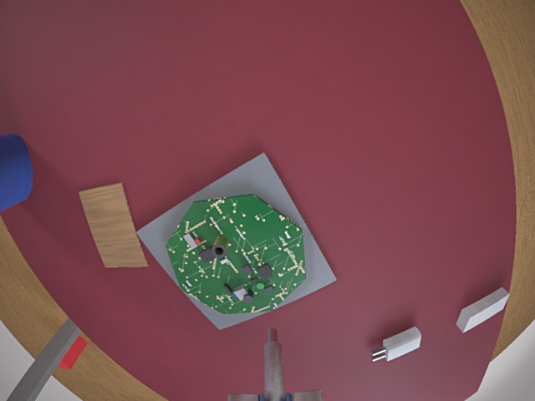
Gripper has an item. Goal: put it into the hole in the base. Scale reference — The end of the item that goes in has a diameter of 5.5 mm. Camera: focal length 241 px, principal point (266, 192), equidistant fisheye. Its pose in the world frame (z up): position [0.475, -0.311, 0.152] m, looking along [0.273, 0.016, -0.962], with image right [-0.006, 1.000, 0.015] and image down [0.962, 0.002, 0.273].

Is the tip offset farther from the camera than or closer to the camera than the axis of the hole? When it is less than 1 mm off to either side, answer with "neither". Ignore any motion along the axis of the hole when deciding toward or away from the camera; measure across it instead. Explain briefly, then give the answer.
Tip at (272, 329), hole at (219, 251)
Gap along the axis ≈ 37.1 mm
Pushed straight in, it lands at (270, 289)
Its miss has a component of 32.8 px farther from the camera
Scale that way ≈ 1.24 px/mm
Offset = 32.8 / 1.24 = 26.5 mm
=> farther
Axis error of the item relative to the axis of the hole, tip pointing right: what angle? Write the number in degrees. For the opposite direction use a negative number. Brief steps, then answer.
Tip at (272, 329)
30 mm back along its center line: (274, 376)
If it were straight, that would be at (274, 374)
The difference has a component of 0.7 px right
At about 2.11 px/mm, that's 0.7 / 2.11 = 0.3 mm
Its rear end leans asin(0.3 / 30) = 1° that way, so its tip points left
=> -1
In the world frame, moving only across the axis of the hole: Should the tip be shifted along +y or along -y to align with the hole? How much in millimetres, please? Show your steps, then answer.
Move right ≈ -35.8 mm, along [0.12, 0.99, 0.00]
Move farther from the camera ≈ -26.5 mm, along [0.99, -0.12, 0.00]
y: -35.8 × 0.99 + -26.5 × -0.12 = -32.3 mm
=> -y, 32.3 mm
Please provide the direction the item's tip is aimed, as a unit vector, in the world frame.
[-0.09, 0.00, -1.00]
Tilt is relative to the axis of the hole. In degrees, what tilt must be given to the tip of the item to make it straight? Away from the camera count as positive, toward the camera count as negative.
+5°
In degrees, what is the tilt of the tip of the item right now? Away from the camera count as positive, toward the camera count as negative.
-5°
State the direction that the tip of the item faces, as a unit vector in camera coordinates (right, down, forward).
[-0.02, -0.36, 0.93]
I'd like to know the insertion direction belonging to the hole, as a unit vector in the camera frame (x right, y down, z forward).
[-0.02, -0.27, 0.96]
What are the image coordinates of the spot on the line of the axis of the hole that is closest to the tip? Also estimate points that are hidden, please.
(207, 287)
